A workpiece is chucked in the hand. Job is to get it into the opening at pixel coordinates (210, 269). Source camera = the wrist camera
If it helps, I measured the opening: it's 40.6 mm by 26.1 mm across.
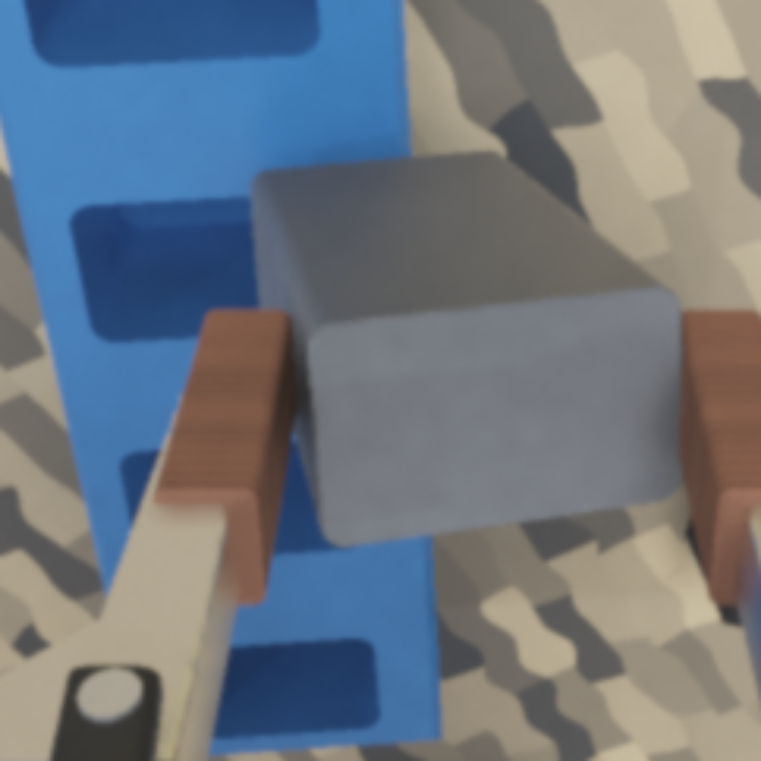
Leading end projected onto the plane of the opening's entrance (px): (383, 209)
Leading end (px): (383, 237)
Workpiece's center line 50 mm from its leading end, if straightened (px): (390, 464)

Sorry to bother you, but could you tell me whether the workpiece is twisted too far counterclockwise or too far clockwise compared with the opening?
Clockwise

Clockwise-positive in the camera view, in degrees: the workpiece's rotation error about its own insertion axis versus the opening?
2°

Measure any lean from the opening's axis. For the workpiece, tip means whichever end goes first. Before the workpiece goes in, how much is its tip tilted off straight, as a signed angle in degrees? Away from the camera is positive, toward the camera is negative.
+19°

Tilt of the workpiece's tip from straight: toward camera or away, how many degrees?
Away, 19°
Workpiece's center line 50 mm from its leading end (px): (455, 345)

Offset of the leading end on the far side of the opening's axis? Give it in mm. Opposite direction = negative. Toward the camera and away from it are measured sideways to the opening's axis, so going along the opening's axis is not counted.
-13.2

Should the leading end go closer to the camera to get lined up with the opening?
No
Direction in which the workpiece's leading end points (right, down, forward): [-0.22, -0.23, 0.95]

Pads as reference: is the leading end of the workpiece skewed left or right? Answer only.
Left

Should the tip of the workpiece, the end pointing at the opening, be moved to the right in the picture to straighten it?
Yes
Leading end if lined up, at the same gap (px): (206, 298)
